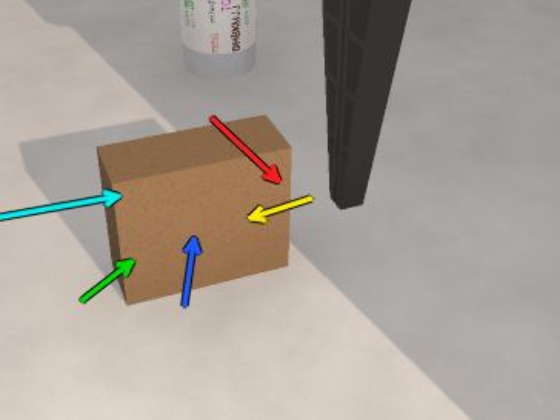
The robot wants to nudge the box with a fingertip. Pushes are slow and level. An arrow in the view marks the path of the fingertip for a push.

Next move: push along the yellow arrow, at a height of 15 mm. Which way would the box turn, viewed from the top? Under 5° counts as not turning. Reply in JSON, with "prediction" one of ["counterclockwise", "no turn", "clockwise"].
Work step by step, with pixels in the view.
The push goes from (310, 198) to (250, 217).
In the view, it goes mostly left.
The center of mass is at (197, 209). Projected to the push's height, it's at (198, 234).
The push's line passes through the center of mass.
Pushing left, through the center of mass, slides it with almost no turn.
Answer: {"prediction": "no turn"}
